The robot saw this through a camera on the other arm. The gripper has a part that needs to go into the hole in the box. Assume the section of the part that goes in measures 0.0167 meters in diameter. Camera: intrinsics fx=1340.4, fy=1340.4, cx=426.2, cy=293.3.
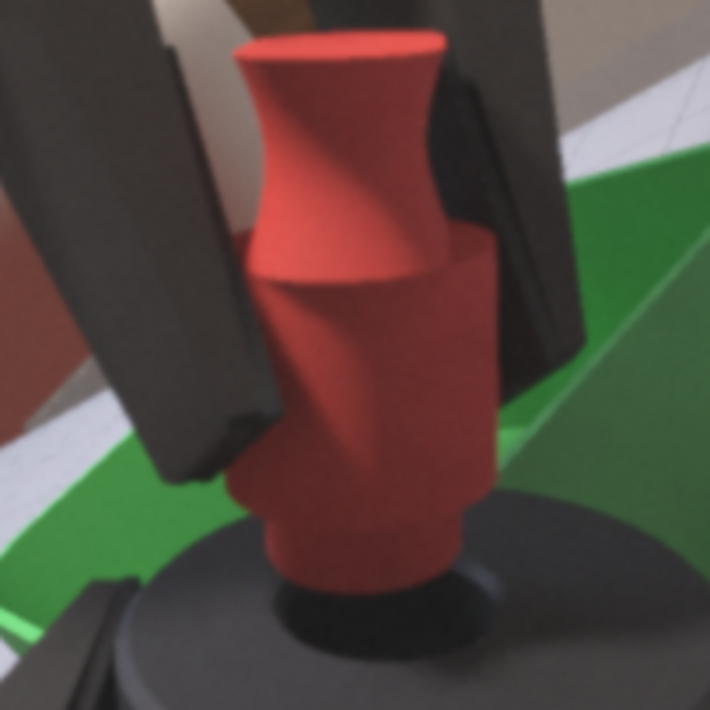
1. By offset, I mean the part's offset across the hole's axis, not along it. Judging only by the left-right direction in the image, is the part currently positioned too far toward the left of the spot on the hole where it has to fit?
Yes
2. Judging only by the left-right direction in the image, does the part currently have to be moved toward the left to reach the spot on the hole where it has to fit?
No
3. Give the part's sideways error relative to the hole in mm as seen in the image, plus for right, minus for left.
-2.1 mm
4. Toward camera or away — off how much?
1.2 mm away from the camera.
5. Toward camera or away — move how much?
1.2 mm toward the camera.
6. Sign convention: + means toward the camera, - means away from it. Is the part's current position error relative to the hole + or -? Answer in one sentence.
The error is -.
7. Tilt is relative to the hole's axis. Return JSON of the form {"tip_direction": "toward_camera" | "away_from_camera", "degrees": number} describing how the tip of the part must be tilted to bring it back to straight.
{"tip_direction": "away_from_camera", "degrees": 1.6}
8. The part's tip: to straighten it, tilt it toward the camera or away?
Away, by 1.6°.
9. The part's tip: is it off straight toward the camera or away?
Toward, by 1.6°.
